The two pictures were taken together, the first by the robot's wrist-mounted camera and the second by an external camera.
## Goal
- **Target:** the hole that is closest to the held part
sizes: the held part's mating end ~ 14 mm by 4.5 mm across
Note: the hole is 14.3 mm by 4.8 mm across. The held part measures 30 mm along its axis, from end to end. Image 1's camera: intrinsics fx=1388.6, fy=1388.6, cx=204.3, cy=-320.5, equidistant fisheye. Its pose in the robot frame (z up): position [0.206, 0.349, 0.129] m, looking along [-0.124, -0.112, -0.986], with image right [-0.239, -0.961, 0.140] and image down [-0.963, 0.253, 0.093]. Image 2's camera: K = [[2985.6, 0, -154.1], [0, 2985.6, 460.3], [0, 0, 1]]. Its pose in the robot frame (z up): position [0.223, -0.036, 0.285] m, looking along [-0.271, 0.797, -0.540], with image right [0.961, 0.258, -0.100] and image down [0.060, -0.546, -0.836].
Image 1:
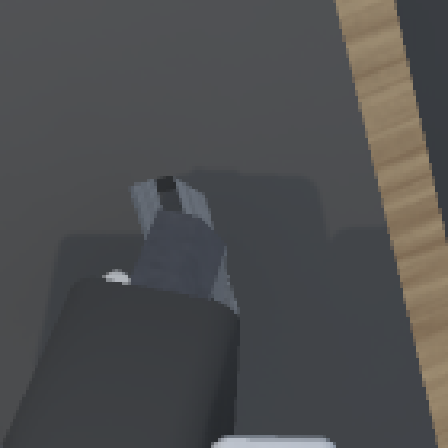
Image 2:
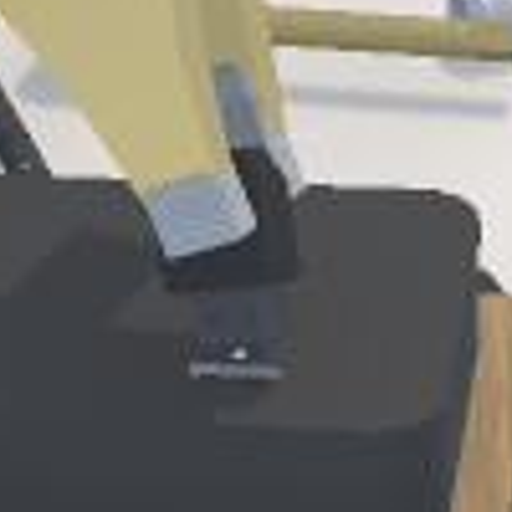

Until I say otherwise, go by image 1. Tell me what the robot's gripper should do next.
Swing the held part's rear end 24° right and 12° toward the camera, pivoting on its leading end. Twist it 16° counterclockwise, as seen from its rear end. Move the held part 1 mm away from the camera. Then guide it straight in.
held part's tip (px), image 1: (191, 287)
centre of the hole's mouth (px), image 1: (188, 263)
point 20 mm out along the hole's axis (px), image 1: (234, 428)
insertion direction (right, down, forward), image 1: [-0.14, -0.09, 0.99]
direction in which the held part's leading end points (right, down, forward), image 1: [0.23, -0.36, 0.90]
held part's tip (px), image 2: (241, 344)
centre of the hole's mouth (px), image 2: (234, 373)
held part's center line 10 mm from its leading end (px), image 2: (232, 279)
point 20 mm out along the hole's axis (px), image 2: (230, 259)
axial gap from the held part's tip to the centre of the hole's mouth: 5 mm
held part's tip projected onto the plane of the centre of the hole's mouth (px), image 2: (242, 373)
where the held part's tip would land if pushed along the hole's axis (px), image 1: (181, 250)
